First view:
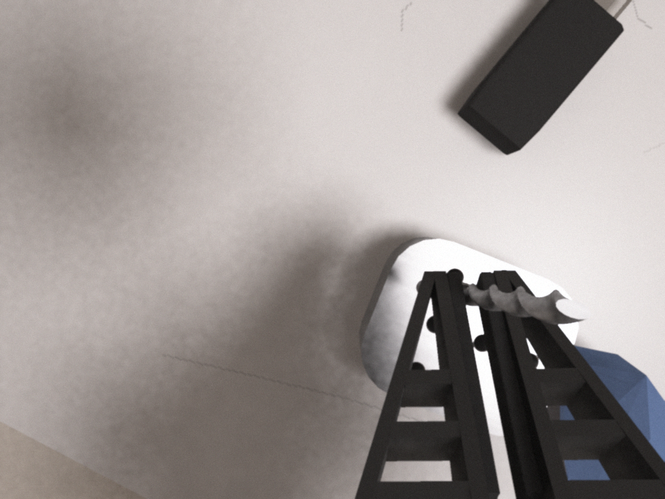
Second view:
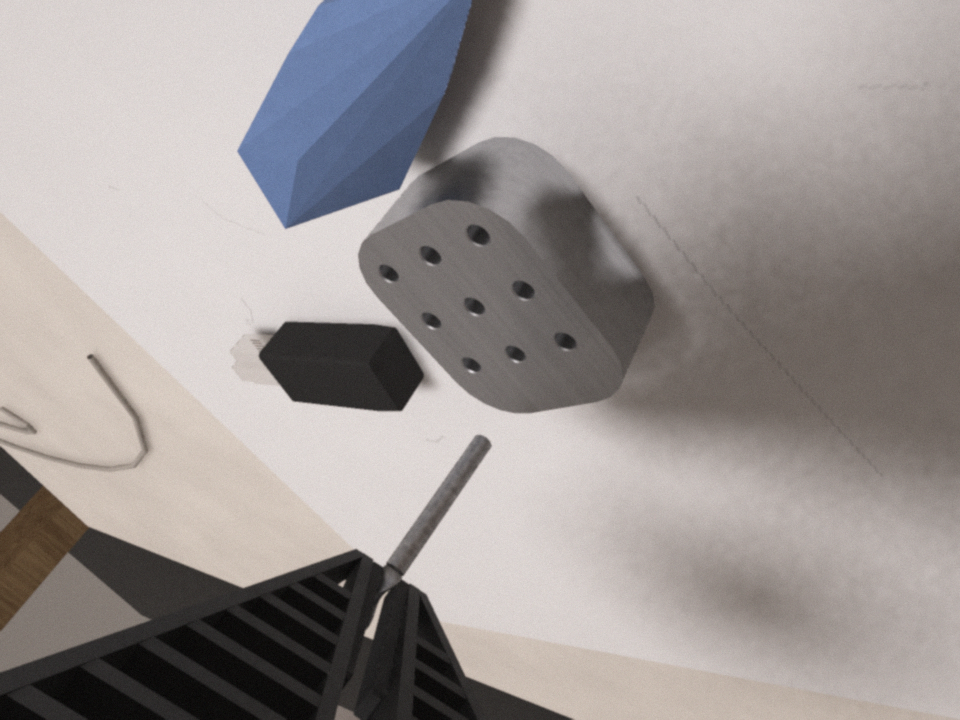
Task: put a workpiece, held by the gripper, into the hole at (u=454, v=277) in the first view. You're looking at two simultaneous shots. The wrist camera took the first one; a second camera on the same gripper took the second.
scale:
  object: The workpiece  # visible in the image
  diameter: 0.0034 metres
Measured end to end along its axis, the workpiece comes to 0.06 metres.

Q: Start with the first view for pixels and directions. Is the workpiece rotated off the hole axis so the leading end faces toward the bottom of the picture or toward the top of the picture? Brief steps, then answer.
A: Leading end at (424, 287)
50 mm back along its center line: (526, 302)
If it were straight, that would be at (492, 344)
The difference has a component of 41.4 px toward the top of the picture
At about 9.07 px/mm, that's 41.4 / 9.07 = 4.6 mm
Its tail end leans asin(4.6 / 50) = 5° that way, so its leading end points toward the bottom of the picture
Answer: down
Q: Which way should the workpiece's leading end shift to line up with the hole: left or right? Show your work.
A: Leading end at (424, 287), hole at (454, 277)
Gap along the axis ≈ 11.6 mm
Pushed straight in, it lands at (416, 281)
Its miss has a component of 38.5 px left
Scale that way ≈ 4.52 px/mm
Offset = 38.5 / 4.52 = 8.5 mm
Answer: right
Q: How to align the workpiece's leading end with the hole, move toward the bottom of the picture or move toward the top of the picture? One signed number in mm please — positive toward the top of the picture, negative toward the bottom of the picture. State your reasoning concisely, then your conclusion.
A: Leading end at (424, 287), hole at (454, 277)
Gap along the axis ≈ 11.6 mm
Pushed straight in, it lands at (416, 281)
Its miss has a component of 4.0 px toward the bottom of the picture
Scale that way ≈ 4.49 px/mm
Offset = 4.0 / 4.49 = 0.9 mm
Answer: 0.9
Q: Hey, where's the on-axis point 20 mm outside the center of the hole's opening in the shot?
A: (477, 288)
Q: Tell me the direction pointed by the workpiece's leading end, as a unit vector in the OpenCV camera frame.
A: [-0.06, 0.04, 1.00]
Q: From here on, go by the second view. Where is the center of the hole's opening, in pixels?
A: (471, 365)
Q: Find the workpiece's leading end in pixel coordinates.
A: (484, 439)
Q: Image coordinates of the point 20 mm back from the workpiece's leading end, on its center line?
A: (419, 534)
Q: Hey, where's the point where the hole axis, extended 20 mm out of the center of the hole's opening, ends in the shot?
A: (418, 451)
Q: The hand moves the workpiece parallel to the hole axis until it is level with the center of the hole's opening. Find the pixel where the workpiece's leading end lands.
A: (511, 390)
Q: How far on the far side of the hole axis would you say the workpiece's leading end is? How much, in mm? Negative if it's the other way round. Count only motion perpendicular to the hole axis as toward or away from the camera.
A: 0.4
